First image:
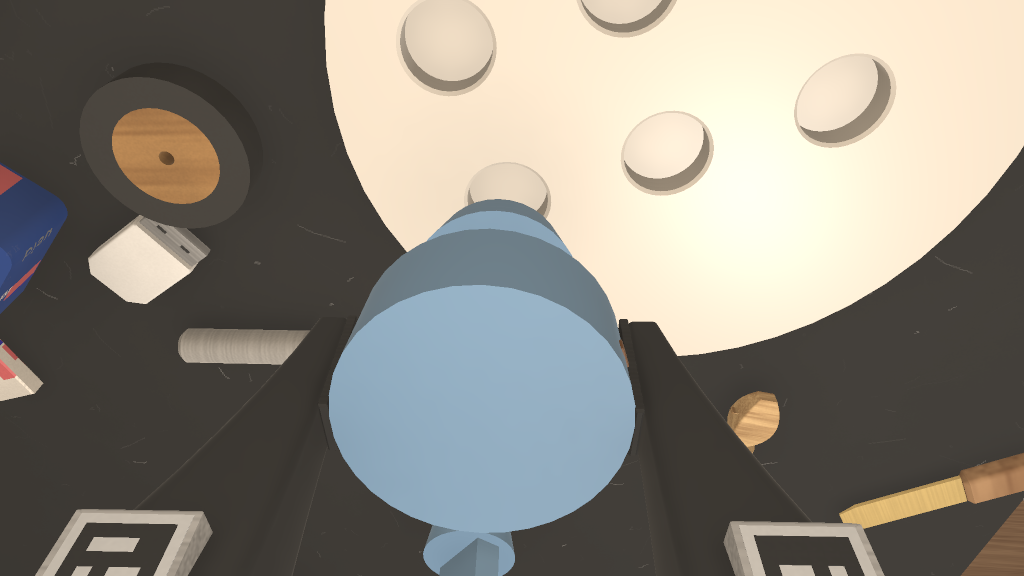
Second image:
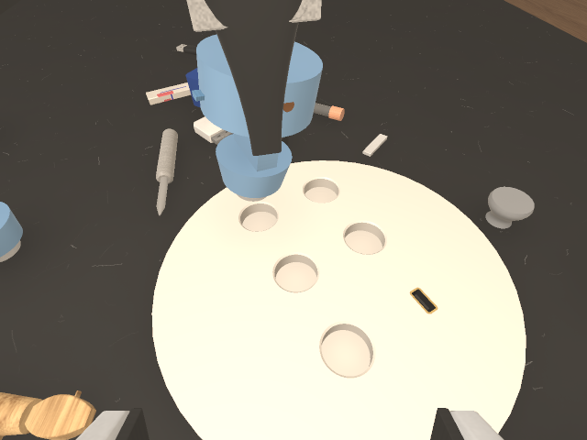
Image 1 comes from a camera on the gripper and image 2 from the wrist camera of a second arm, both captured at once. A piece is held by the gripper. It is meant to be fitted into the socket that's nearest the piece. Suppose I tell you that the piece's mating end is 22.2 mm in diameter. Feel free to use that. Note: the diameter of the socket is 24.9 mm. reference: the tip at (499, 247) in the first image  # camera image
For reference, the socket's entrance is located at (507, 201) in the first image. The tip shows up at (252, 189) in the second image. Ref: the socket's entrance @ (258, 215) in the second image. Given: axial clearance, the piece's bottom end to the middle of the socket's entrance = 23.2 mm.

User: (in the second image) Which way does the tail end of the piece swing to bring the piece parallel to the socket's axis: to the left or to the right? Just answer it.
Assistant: left

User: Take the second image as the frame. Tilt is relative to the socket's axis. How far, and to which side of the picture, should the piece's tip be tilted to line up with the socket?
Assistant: 9.9° to the right

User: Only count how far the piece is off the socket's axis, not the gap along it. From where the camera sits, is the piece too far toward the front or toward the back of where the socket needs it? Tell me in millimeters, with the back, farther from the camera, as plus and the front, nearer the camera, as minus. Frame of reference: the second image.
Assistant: +1.6 mm

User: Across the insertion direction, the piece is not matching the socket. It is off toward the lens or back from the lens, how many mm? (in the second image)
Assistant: Back from the lens, 1.6 mm.
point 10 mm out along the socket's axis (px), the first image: (506, 218)
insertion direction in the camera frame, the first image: [0.02, -0.60, 0.80]
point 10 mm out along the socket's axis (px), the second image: (257, 205)
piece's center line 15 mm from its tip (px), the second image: (253, 169)
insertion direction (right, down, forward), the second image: [0.03, 0.65, 0.76]
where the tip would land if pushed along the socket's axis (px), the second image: (256, 214)
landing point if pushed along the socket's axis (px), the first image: (502, 206)
